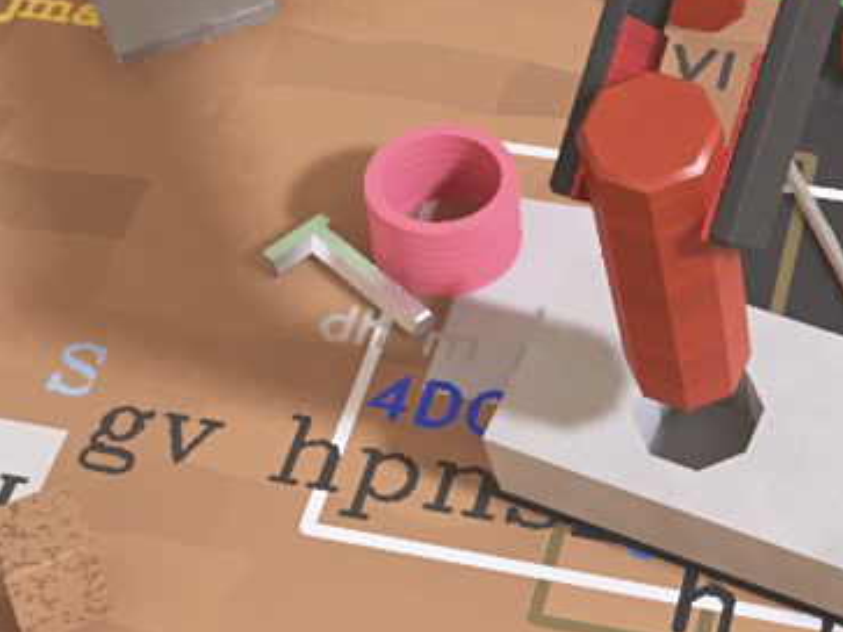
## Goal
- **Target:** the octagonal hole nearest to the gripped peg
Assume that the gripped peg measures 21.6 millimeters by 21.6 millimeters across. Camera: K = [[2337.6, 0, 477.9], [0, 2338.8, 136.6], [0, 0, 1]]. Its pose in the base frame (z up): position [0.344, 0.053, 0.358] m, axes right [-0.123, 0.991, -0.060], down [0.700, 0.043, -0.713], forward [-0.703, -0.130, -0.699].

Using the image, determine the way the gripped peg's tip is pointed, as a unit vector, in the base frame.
[-0.22, 0.07, -0.97]

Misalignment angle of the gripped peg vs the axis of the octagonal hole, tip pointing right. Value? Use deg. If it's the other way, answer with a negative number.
0

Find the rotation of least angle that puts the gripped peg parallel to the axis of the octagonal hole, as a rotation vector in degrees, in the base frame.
[0, 0, 0]

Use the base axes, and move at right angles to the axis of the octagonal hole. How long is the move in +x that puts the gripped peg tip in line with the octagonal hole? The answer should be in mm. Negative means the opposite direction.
-0.1

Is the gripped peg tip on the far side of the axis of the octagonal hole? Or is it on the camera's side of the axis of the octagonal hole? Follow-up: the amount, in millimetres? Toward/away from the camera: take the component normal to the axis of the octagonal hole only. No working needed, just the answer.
Camera's side, 0.1 mm

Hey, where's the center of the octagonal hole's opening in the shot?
(697, 410)

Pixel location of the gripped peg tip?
(688, 358)

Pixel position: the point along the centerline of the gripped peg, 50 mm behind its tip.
(664, 218)

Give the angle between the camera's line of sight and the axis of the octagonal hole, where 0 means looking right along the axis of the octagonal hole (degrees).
27°

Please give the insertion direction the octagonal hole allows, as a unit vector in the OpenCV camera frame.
[0.16, 0.55, 0.82]

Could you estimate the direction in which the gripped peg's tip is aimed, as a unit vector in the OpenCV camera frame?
[0.15, 0.54, 0.83]

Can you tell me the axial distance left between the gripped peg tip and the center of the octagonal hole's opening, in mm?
21.4 mm

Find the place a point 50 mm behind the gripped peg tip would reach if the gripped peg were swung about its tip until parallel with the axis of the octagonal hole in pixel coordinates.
(662, 216)

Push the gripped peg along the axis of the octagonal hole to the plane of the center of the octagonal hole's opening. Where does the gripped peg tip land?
(698, 410)
